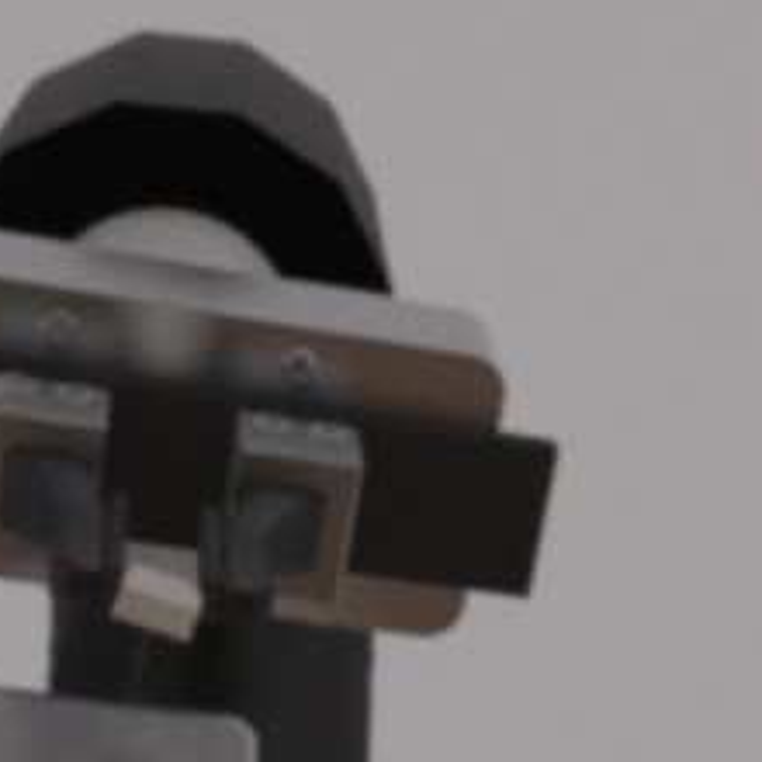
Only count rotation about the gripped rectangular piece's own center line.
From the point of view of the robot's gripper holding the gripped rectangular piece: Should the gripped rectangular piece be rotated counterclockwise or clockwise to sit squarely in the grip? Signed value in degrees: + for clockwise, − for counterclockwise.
11
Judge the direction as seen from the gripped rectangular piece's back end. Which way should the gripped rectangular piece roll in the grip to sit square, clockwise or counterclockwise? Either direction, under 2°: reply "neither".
clockwise
